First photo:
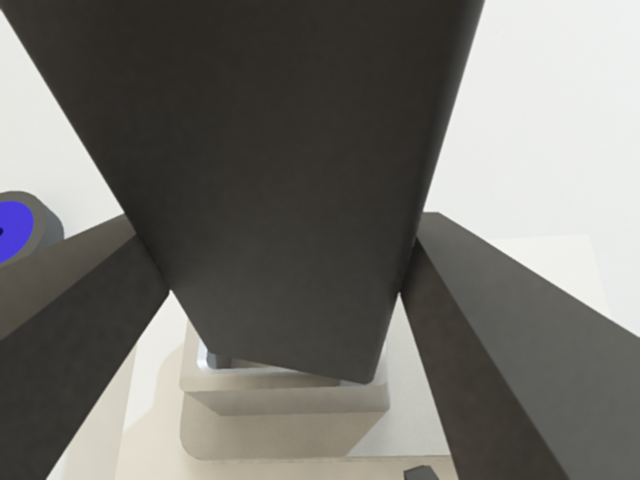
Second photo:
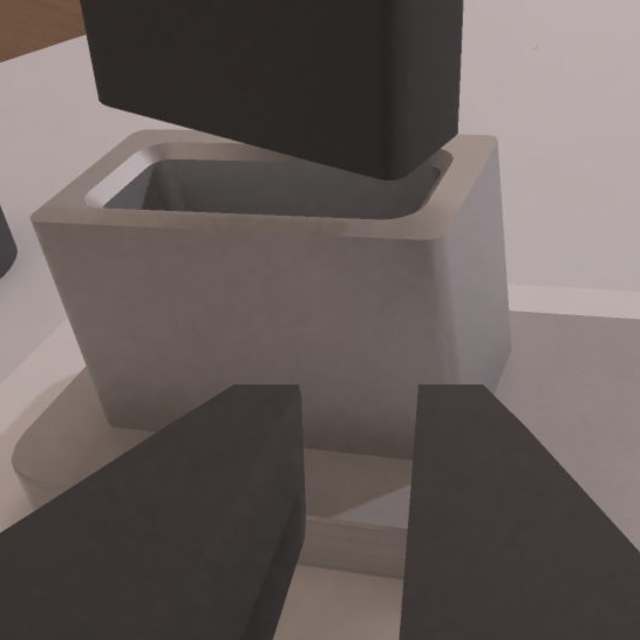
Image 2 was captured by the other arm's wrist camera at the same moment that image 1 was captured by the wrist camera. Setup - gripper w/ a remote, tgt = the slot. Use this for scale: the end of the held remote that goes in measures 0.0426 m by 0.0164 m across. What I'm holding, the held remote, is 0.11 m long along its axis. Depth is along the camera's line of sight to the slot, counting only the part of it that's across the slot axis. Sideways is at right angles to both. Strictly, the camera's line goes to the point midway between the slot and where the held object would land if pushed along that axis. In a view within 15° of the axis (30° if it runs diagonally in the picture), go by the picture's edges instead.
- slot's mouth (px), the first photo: [282, 334]
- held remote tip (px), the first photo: [294, 337]
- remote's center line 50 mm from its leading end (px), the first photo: [280, 243]
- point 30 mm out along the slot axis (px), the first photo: [256, 291]
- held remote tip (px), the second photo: [275, 116]
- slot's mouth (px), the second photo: [267, 177]
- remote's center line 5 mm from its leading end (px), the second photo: [272, 75]
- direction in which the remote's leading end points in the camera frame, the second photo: [-0.03, 0.77, 0.64]
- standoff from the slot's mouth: 10.0 mm
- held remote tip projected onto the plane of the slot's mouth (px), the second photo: [291, 193]
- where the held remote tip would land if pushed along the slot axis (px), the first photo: [301, 349]
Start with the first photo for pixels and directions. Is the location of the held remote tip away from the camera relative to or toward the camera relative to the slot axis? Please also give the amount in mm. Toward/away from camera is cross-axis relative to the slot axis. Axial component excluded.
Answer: toward, 6.5 mm
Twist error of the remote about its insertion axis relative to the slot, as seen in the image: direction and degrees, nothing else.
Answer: clockwise 11°
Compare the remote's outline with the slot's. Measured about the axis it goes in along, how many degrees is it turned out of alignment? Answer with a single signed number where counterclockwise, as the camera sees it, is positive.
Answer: -11 degrees
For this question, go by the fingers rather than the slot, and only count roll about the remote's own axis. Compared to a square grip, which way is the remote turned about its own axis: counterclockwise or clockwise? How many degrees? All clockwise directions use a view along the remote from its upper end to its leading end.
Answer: clockwise, 11°
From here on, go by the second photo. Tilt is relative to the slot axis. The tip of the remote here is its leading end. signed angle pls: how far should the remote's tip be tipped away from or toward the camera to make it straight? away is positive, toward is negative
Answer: -3°
